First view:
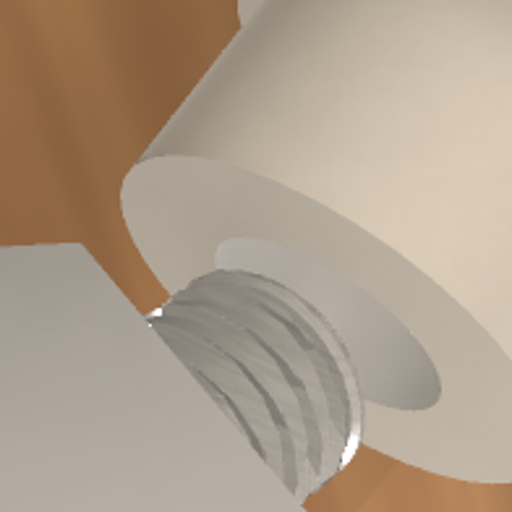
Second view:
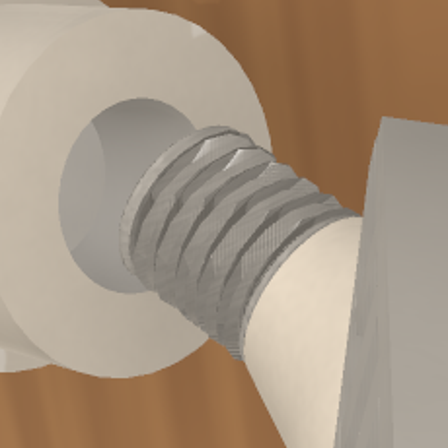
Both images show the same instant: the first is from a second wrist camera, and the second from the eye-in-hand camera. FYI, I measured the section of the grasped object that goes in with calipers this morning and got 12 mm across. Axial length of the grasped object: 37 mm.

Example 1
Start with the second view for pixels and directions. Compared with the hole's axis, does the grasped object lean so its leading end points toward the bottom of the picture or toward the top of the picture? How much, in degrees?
23° up
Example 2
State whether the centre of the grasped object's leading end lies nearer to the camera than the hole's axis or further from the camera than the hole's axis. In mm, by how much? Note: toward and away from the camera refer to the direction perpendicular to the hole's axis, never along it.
1 mm further
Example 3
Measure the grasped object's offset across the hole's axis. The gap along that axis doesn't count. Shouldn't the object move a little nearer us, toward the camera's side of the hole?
Yes
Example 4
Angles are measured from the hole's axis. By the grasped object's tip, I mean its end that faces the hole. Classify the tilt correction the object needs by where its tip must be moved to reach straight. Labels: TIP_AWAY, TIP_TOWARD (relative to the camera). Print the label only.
TIP_AWAY
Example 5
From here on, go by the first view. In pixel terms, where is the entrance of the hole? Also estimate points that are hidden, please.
(325, 325)
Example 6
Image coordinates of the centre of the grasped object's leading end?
(270, 374)
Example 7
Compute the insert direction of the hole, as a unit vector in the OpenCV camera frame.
[0.61, -0.78, 0.16]
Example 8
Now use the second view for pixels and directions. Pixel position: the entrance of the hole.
(138, 196)
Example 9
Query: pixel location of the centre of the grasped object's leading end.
(182, 200)
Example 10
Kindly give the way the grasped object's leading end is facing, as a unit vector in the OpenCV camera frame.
[-0.71, -0.55, 0.45]
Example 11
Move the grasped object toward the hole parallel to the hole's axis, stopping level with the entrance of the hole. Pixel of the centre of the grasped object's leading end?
(147, 195)
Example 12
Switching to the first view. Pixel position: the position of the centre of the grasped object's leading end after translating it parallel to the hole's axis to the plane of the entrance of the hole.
(312, 318)
